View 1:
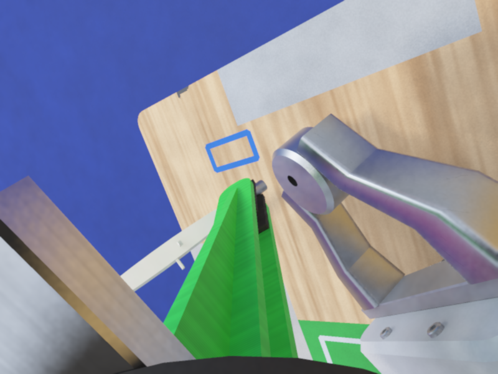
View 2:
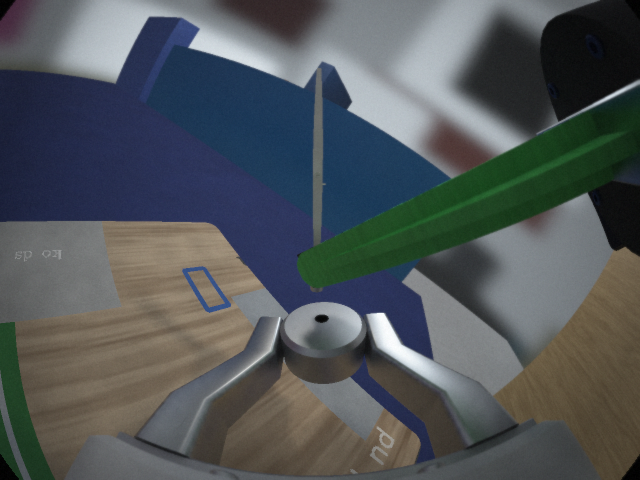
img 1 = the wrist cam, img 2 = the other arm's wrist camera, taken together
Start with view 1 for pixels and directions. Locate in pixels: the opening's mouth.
(292, 181)
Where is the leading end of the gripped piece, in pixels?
(263, 184)
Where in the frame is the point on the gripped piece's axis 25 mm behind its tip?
(211, 222)
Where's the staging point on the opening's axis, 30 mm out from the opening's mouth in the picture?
(234, 232)
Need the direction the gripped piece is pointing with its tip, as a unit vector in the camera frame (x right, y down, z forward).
[0.77, -0.55, 0.33]
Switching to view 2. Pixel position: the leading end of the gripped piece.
(316, 289)
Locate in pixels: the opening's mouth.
(321, 318)
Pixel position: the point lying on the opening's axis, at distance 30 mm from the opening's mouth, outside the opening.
(319, 242)
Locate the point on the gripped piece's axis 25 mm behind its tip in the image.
(317, 224)
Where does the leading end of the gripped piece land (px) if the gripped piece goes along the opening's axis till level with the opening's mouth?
(317, 308)
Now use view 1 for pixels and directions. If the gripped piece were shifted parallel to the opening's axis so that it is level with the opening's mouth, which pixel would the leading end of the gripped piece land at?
(279, 171)
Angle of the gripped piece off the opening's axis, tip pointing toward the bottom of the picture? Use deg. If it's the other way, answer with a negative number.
4
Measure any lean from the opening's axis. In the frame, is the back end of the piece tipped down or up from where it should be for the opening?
up
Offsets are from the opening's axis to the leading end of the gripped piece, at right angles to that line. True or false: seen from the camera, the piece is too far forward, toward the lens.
False
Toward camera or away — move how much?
3.1 mm toward the camera.
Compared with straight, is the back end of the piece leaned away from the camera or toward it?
Toward the camera
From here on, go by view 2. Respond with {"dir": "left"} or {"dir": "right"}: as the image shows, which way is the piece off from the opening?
{"dir": "left"}
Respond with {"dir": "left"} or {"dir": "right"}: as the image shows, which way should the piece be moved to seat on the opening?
{"dir": "right"}
